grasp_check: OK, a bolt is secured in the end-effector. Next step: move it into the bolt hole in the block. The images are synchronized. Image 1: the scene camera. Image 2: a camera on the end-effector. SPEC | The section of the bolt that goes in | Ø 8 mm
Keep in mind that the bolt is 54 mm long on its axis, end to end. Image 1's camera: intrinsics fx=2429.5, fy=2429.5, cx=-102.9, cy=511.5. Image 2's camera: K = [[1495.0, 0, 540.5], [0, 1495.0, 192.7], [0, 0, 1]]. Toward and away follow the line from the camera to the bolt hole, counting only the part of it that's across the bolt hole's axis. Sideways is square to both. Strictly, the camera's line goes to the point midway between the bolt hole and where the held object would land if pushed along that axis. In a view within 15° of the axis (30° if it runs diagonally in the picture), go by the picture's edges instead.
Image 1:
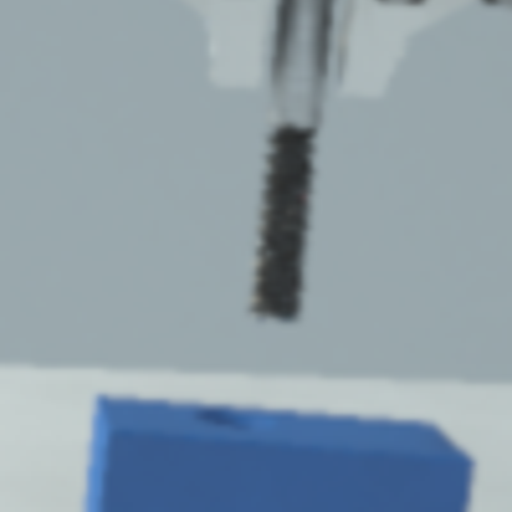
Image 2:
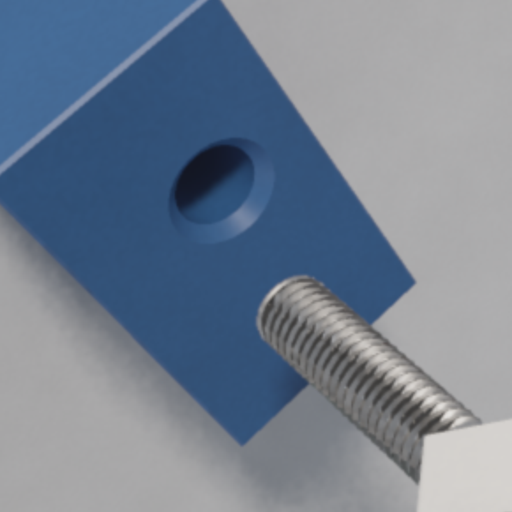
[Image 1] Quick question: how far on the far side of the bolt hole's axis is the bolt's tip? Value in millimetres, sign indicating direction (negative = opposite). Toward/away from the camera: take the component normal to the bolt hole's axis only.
-3.2

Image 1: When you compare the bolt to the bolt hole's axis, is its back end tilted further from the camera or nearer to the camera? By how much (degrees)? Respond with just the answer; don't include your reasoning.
Further, 1 degree

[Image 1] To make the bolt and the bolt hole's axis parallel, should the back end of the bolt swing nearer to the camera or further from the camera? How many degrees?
Nearer, 1 degree

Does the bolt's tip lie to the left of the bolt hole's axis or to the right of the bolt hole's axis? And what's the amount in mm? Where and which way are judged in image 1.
Right, 3.9 mm

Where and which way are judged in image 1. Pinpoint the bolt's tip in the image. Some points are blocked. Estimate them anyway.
(274, 317)

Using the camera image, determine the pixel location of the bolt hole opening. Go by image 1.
(235, 418)

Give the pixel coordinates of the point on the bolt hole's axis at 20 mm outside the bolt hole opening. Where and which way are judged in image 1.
(250, 283)

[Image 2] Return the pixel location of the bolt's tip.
(289, 308)

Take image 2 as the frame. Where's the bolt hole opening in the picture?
(222, 191)

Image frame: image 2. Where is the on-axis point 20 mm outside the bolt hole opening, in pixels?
(325, 283)

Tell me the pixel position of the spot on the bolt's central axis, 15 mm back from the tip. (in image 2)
(375, 386)

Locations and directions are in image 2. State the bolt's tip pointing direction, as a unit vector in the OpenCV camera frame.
[-0.64, -0.43, 0.64]

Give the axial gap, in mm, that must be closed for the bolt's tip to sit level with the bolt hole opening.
15.8 mm

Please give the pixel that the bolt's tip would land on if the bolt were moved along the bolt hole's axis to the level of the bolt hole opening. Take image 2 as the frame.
(211, 234)

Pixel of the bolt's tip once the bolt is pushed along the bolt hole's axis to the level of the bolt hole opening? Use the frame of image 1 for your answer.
(261, 425)
